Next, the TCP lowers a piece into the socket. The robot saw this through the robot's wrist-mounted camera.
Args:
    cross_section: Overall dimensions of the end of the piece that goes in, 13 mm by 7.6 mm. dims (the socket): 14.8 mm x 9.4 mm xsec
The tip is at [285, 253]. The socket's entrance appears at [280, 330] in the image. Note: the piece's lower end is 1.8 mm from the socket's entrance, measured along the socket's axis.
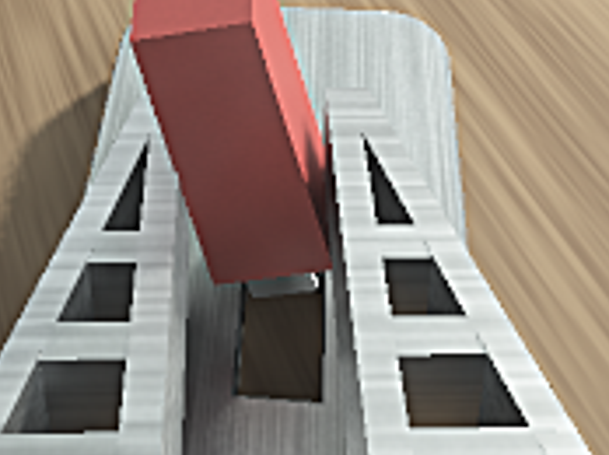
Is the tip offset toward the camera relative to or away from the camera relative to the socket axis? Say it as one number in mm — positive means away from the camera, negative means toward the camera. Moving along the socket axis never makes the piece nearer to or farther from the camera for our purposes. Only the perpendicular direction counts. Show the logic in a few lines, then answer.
Tip at [285, 253], socket at [280, 330]
Gap along the axis ≈ 1.8 mm
Pushed straight in, it lands at [286, 261]
Its miss has a component of 68.3 px away from the camera
Scale that way ≈ 8.16 px/mm
Offset = 68.3 / 8.16 = 8.4 mm
Answer: +8.4

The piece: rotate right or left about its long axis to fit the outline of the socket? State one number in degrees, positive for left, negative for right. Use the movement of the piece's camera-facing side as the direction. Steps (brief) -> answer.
Across its tip, its midline runs from [261, 256] to [310, 250]
Matched to the socket, that would run from [261, 254] to [310, 252]
So it's rolled about 6° right
Answer: +6

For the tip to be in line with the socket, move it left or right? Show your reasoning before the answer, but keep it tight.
Tip at [285, 253], socket at [280, 330]
Gap along the axis ≈ 1.8 mm
Pushed straight in, it lands at [286, 261]
Its miss has a component of 6.6 px right
Scale that way ≈ 8.36 px/mm
Offset = 6.6 / 8.36 = 0.8 mm
Answer: left

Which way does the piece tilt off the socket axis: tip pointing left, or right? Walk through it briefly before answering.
Tip at [285, 253]
30 mm back along its center line: [231, 91]
If it were straight, that would be at [282, 93]
The difference has a component of 51.1 px left
At about 9.42 px/mm, that's 51.1 / 9.42 = 5.4 mm
Its rear end leans asin(5.4 / 30) = 10° that way, so its tip points right
Answer: right

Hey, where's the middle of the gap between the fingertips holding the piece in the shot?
[255, 139]

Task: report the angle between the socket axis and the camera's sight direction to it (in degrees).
27

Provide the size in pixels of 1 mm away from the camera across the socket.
8.6

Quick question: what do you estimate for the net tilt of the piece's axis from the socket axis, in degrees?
11
